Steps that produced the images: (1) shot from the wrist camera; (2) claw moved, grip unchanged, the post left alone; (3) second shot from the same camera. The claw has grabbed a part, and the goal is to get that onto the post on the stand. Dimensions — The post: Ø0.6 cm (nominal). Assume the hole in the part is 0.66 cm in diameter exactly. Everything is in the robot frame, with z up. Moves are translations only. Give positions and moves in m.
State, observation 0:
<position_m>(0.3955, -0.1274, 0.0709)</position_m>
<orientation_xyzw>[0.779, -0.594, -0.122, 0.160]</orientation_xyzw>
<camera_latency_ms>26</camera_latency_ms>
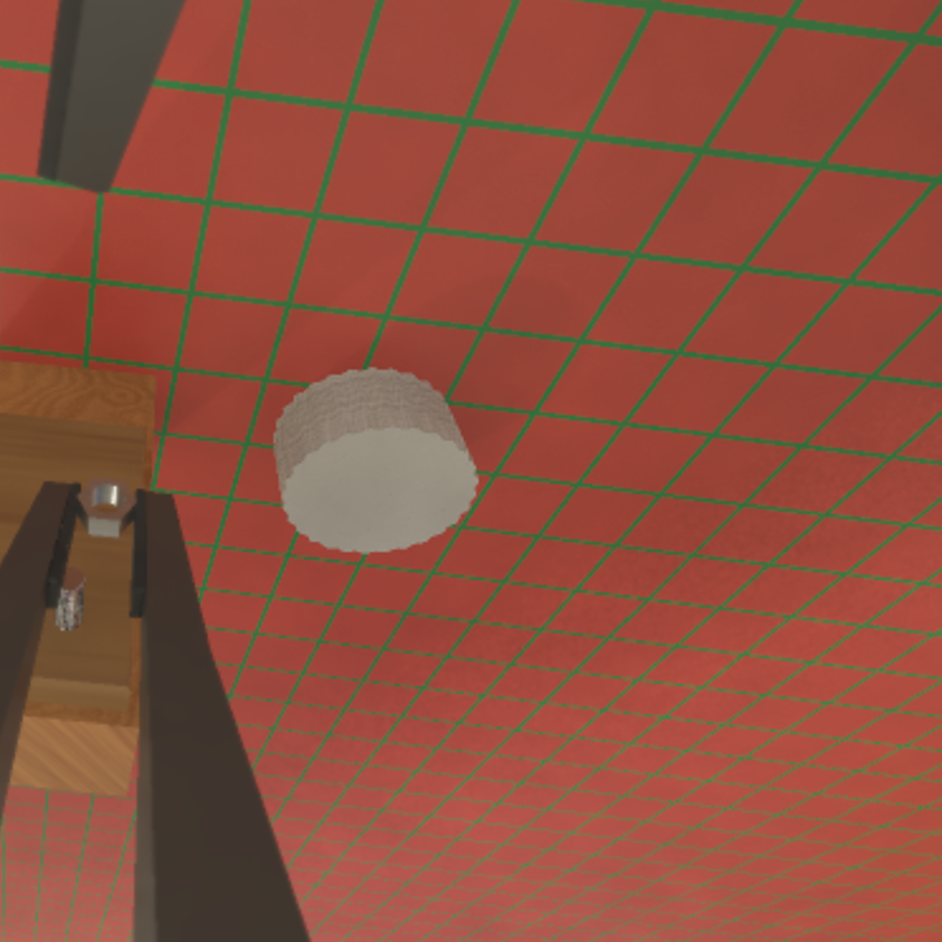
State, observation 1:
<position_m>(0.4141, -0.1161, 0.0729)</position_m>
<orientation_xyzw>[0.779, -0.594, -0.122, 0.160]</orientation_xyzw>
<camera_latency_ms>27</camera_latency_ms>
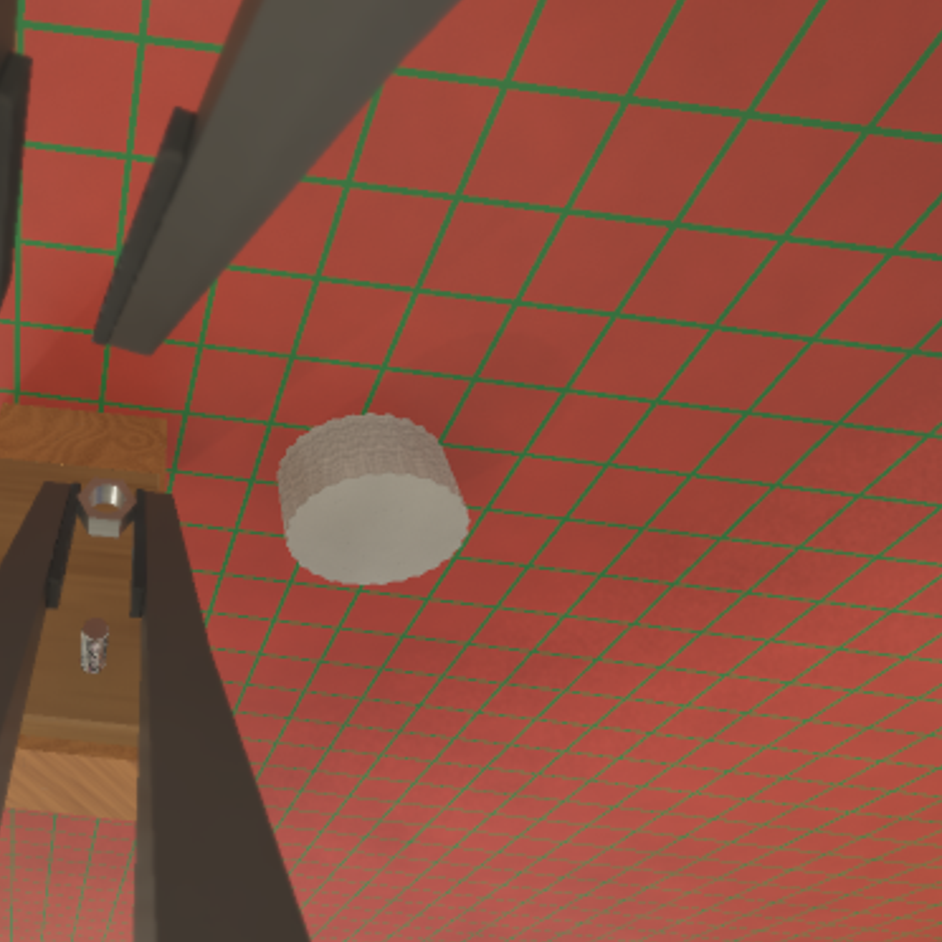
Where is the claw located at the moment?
(0.4141, -0.1161, 0.0729)
